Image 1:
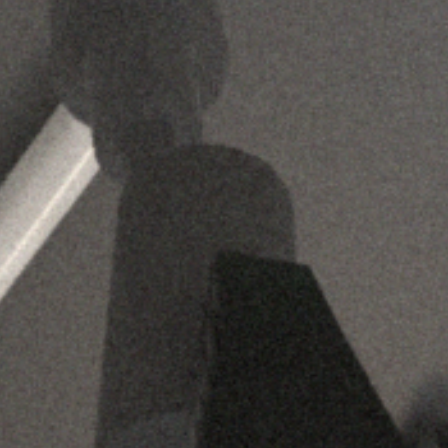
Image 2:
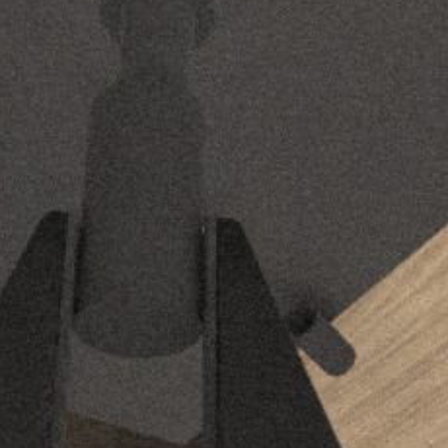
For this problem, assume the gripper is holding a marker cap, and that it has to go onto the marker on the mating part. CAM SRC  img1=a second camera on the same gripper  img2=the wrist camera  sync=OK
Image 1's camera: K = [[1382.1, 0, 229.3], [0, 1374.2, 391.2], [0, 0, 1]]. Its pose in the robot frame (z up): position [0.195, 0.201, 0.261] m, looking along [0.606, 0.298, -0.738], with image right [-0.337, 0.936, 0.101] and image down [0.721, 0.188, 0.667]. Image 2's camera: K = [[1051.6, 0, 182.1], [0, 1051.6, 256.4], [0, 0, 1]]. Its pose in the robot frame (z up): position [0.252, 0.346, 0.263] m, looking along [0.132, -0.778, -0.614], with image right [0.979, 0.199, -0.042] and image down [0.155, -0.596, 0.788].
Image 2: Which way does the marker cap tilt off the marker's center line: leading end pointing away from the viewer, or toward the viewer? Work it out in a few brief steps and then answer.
Leading end at [146, 115]
30 mm back along its center line: [139, 289]
If it were straight, that would be at [132, 277]
The difference has a component of 12.8 px away from the viewer
At about 4.48 px/mm, that's 12.8 / 4.48 = 2.9 mm
Its tail end leans asin(2.9 / 30) = 6° that way, so its leading end points toward the viewer
=> toward
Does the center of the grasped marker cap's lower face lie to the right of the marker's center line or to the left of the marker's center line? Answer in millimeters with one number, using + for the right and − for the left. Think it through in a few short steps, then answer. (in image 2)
Leading end at [146, 115], marker at [148, 131]
Gap along the axis ≈ 1.4 mm
Pushed straight on, it lands at [147, 108]
Its miss has a component of 3.0 px to the left
Scale that way ≈ 6.63 px/mm
Offset = 3.0 / 6.63 = 0.5 mm
=> -0.5
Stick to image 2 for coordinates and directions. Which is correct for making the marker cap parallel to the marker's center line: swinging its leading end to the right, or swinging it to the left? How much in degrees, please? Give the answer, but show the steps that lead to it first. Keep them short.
Leading end at [146, 115]
30 mm back along its center line: [139, 289]
If it were straight, that would be at [132, 277]
The difference has a component of 8.7 px to the right
At about 7.59 px/mm, that's 8.7 / 7.59 = 1.1 mm
Its tail end leans asin(1.1 / 30) = 2° that way, so its leading end points to the left
=> right, 2 deg
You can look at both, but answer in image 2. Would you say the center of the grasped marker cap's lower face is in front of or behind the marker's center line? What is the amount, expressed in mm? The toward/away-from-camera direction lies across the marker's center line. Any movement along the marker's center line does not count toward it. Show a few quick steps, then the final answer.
Image 2: leading end at [146, 115], marker at [148, 131]
Image 1: leading end at [206, 216], marker at [154, 205]
Let g be the gap along the axis, d the offset away from image 2's camera, and s the offset to the right in image 2
s ≈ -0.5 mm
In image 2 it looks -2.4 mm out along the axis: 0.71 g + 0.7 d = -2.4
In image 1 it looks 4.8 mm across the axis (right is positive): -0.96 d - 0.28 s = 4.8
Solving: g = 1.4 mm, d = -4.9 mm
=> in front, 4.9 mm
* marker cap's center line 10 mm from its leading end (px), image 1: [204, 281]
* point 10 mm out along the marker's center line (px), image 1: [161, 267]
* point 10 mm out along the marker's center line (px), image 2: [143, 180]
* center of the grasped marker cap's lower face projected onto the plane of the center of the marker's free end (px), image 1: [204, 208]
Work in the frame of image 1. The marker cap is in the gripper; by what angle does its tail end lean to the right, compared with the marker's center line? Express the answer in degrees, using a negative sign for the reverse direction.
-6
